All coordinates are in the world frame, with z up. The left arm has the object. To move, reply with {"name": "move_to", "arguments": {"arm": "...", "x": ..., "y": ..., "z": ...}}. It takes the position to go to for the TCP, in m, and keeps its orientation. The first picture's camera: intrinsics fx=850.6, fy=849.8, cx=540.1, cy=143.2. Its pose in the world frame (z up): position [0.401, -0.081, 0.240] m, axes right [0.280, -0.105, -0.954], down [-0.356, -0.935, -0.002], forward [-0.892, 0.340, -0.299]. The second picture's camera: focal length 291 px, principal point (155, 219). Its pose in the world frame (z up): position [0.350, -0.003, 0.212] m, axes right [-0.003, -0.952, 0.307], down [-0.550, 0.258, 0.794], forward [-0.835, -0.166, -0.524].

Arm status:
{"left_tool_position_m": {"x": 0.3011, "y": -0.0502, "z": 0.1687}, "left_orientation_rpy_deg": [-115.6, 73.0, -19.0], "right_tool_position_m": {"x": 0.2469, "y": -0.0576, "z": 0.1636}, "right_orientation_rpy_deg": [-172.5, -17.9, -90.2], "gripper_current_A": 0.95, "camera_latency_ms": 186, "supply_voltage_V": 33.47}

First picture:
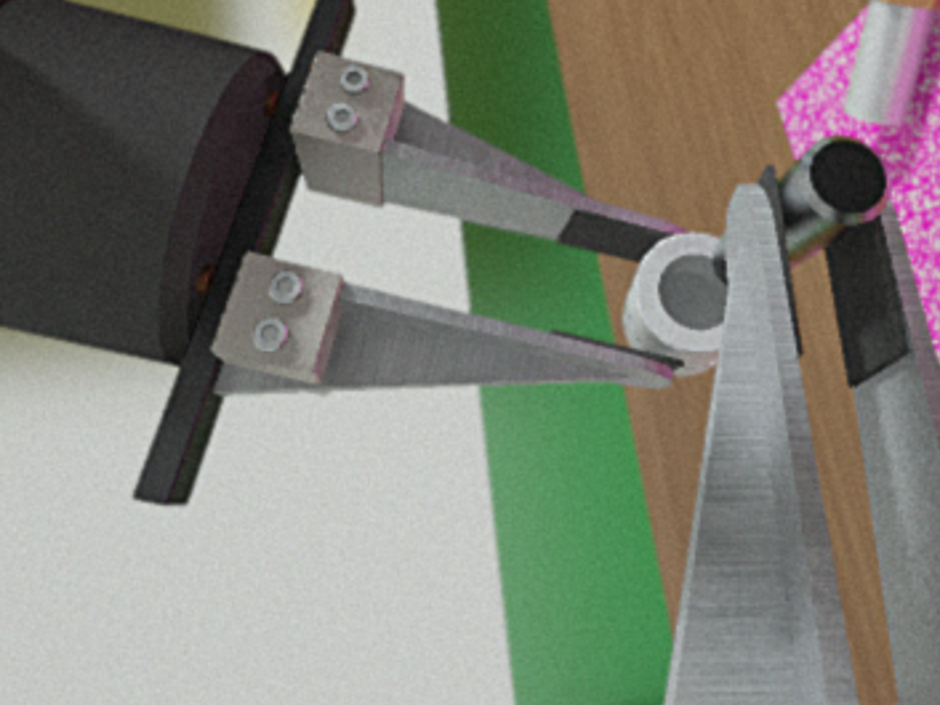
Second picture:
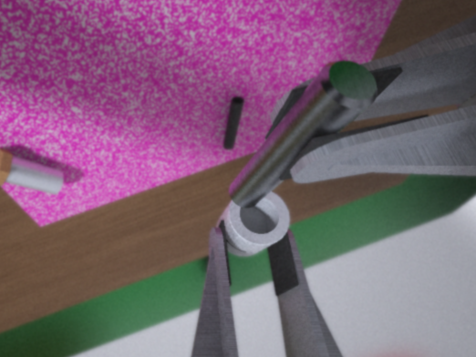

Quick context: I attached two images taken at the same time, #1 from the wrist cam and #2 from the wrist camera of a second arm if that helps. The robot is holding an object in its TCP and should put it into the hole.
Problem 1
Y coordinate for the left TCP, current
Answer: -0.0502 m
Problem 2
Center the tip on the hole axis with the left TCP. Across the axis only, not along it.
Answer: {"name": "move_to", "arguments": {"arm": "left", "x": 0.2992, "y": -0.0539, "z": 0.1767}}
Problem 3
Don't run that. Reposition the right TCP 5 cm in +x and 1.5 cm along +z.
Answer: {"name": "move_to", "arguments": {"arm": "right", "x": 0.2969, "y": -0.0576, "z": 0.1786}}
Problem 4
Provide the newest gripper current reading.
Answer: 0.95 A
